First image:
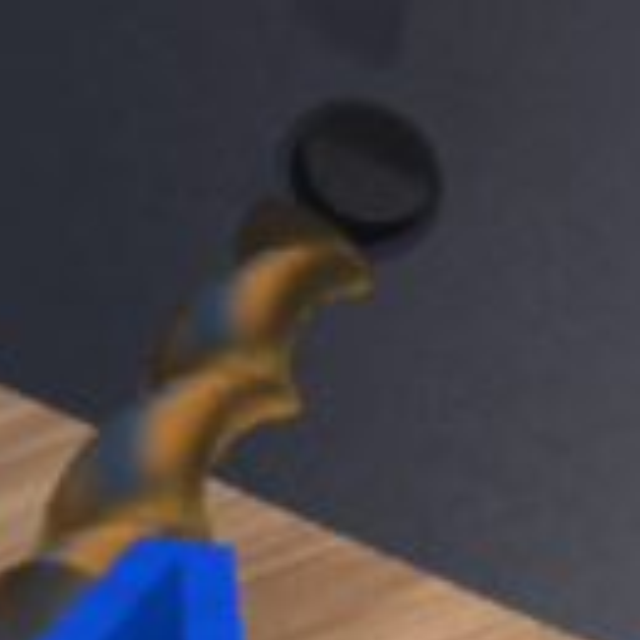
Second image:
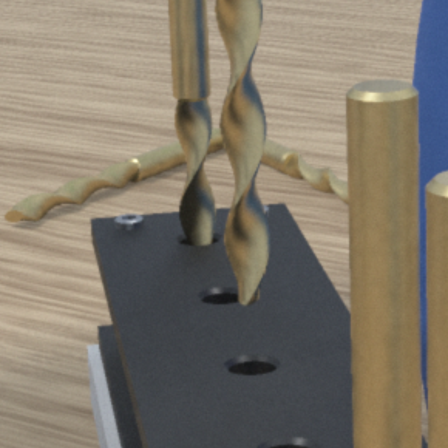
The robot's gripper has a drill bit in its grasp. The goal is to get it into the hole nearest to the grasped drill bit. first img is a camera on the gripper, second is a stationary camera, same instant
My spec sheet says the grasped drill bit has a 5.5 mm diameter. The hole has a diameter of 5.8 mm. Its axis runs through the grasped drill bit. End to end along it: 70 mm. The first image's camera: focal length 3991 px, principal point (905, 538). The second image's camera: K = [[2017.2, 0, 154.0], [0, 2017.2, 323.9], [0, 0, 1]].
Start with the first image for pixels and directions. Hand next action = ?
It's lined up and straight, so push it straight in.
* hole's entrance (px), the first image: (357, 182)
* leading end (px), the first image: (311, 246)
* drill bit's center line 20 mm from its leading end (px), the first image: (196, 424)
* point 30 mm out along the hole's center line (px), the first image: (190, 441)
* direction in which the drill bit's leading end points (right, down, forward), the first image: [0.06, -0.37, 0.93]
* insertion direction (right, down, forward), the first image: [0.06, -0.38, 0.92]
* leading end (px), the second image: (249, 297)
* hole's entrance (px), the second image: (252, 364)
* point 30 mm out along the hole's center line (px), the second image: (242, 125)
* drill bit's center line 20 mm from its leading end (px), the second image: (243, 136)
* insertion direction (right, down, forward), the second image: [0.05, 0.94, 0.33]
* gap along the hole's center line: 8.6 mm
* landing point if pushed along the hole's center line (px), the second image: (251, 364)
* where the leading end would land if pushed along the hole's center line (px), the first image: (353, 181)
